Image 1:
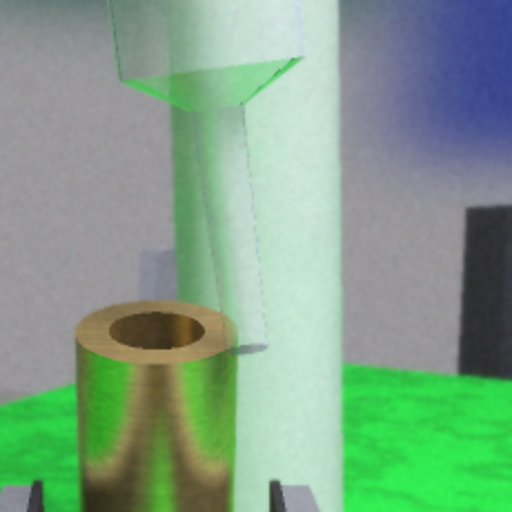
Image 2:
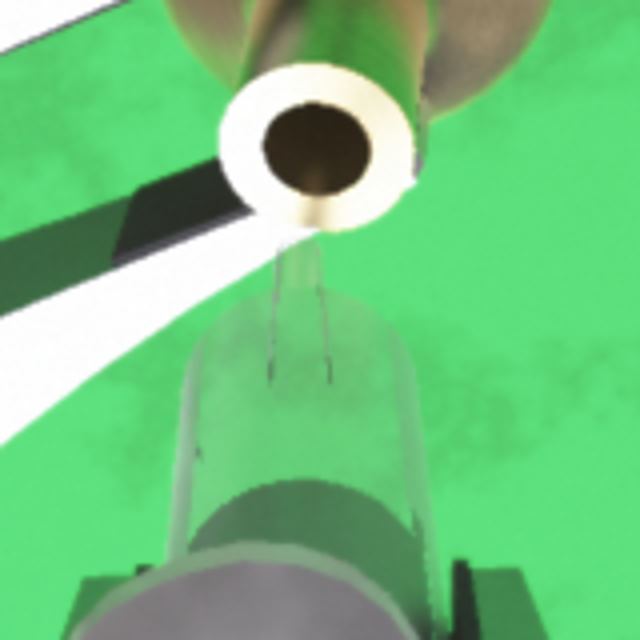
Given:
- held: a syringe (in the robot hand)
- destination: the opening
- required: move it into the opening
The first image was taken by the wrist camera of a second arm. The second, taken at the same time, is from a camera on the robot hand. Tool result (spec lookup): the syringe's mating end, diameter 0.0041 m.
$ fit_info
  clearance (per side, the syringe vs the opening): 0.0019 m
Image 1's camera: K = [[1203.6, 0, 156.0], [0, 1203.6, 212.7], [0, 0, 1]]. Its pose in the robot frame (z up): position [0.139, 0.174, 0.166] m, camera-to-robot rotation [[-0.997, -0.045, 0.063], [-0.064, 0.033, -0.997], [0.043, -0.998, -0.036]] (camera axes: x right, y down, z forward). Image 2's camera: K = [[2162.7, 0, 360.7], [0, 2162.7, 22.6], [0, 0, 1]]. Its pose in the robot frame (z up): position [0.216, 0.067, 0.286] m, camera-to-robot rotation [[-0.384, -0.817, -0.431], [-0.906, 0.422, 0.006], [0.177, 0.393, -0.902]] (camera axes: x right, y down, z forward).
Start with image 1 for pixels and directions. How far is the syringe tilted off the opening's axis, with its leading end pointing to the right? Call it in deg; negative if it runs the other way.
+8
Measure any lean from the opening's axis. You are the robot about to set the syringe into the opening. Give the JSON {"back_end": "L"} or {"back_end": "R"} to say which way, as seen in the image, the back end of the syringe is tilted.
{"back_end": "L"}
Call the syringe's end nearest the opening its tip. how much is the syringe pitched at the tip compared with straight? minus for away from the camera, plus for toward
+11°
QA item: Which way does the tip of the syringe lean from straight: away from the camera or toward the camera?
The tip leans 11° toward the camera.
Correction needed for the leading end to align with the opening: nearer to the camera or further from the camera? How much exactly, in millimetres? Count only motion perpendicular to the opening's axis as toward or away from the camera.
4.8 mm further
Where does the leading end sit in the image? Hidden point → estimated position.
[247, 349]
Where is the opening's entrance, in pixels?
[156, 330]
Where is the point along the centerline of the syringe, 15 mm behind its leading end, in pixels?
[223, 160]
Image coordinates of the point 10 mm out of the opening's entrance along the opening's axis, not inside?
[156, 214]
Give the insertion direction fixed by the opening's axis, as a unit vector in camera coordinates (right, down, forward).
[0.00, 0.95, 0.30]
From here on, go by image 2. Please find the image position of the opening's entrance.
[316, 149]
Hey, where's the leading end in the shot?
[298, 255]
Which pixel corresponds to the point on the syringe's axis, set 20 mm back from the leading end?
[300, 378]
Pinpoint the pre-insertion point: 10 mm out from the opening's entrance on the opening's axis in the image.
[301, 229]
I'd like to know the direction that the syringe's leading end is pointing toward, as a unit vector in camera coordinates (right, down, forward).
[-0.03, -0.28, 0.96]
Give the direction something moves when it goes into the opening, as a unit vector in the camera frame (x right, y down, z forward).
[0.08, -0.47, 0.88]
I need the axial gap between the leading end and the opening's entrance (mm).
0.5
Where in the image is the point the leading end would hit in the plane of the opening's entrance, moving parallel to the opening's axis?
[299, 251]
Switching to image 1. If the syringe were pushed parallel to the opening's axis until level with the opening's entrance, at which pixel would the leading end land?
[247, 355]
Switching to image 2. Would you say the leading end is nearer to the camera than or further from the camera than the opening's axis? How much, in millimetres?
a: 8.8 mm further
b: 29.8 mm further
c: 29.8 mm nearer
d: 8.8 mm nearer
a
